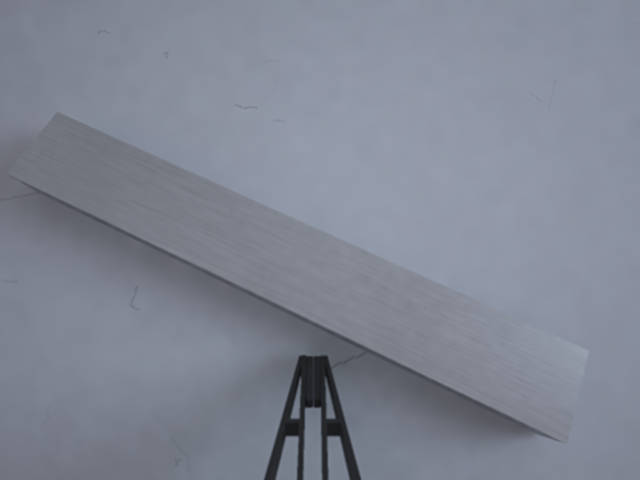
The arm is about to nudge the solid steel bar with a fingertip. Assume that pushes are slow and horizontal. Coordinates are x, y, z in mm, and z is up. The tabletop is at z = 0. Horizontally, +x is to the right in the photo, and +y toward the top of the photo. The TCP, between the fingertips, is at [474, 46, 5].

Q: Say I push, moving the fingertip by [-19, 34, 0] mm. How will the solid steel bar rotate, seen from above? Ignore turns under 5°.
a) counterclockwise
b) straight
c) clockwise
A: b
